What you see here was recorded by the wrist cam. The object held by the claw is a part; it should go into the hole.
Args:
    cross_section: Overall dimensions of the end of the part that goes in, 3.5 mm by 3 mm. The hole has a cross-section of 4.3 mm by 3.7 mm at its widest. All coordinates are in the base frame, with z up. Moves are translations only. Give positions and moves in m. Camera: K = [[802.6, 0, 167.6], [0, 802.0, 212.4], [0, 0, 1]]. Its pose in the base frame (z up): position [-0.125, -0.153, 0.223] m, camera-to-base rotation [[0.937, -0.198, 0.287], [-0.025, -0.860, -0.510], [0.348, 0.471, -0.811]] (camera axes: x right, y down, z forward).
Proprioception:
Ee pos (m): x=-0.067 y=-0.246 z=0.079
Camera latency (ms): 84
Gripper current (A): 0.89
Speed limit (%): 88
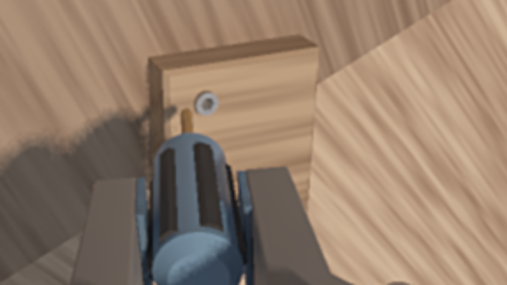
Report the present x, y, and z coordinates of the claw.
x=-0.067 y=-0.246 z=0.079
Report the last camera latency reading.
84 ms
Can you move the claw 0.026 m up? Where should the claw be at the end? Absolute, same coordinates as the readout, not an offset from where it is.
x=-0.067 y=-0.246 z=0.105
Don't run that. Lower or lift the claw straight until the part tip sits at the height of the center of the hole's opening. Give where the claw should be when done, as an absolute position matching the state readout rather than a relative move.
x=-0.067 y=-0.246 z=0.071
